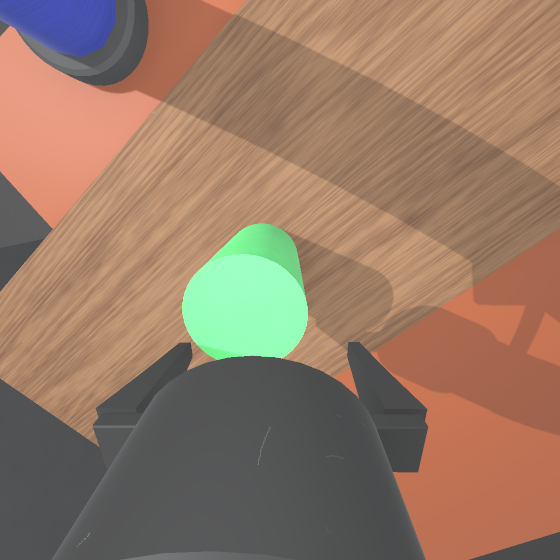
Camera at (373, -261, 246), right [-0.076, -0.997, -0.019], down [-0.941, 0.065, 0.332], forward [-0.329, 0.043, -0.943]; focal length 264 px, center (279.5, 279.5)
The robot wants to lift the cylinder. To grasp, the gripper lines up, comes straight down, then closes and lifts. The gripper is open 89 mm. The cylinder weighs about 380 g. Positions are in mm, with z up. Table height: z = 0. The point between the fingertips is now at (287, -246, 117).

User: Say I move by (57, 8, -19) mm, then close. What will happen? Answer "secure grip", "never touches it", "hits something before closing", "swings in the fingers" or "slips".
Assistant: slips

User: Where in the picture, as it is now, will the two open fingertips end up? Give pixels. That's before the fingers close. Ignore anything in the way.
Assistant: (171, 246) and (327, 244)

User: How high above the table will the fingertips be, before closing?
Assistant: 98 mm
